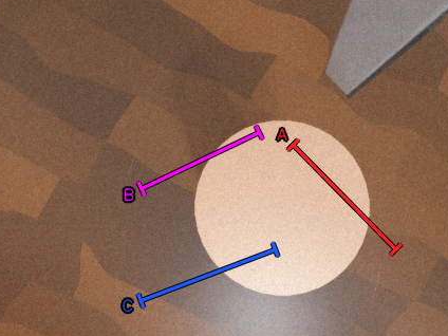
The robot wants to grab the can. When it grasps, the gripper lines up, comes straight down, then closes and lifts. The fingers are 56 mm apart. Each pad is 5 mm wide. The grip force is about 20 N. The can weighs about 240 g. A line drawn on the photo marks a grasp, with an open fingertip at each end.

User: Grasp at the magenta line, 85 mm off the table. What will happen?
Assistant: A finger catches its edge, and pushes it aside.
